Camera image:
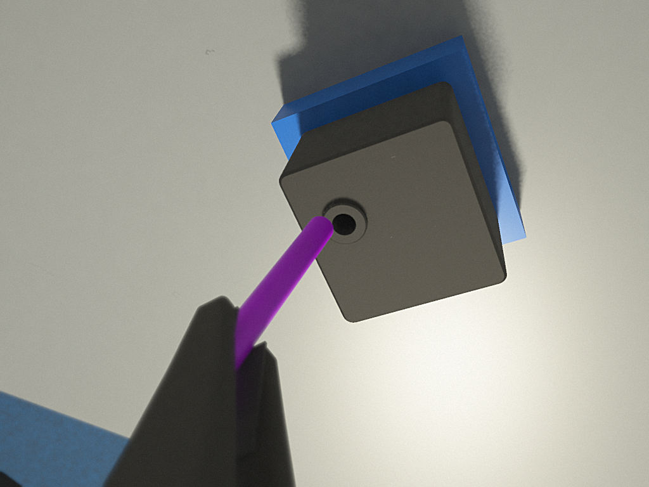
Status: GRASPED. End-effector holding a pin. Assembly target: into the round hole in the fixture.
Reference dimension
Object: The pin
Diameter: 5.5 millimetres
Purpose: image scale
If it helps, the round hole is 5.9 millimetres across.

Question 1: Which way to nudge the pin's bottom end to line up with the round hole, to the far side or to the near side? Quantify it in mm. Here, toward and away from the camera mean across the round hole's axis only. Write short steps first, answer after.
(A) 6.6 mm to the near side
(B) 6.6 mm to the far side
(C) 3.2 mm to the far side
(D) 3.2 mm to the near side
Leading end at [321, 228], round hole at [344, 224]
Gap along the axis ≈ 17.2 mm
Pushed straight in, it lands at [332, 194]
Its miss has a component of 24.9 px to the near side
Scale that way ≈ 3.77 px/mm
Offset = 24.9 / 3.77 = 6.6 mm
Answer: B

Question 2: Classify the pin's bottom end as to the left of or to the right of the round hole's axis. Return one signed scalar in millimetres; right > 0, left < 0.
-4.7

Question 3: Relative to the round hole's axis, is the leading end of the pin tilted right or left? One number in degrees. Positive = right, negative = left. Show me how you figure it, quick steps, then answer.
Leading end at [321, 228]
30 mm back along its center line: [268, 297]
If it were straight, that would be at [294, 305]
The difference has a component of 27.3 px left
At about 5.71 px/mm, that's 27.3 / 5.71 = 4.8 mm
Its back end leans asin(4.8 / 30) = 9° that way, so its leading end points right
Answer: 9

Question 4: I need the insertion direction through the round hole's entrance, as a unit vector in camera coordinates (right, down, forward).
[0.15, -0.47, 0.87]

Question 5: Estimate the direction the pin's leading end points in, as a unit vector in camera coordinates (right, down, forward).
[0.30, -0.42, 0.85]

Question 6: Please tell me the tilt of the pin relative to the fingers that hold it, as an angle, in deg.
18

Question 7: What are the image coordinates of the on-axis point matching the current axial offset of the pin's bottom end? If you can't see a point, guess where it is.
[334, 260]

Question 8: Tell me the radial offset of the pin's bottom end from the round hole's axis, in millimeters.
8.1
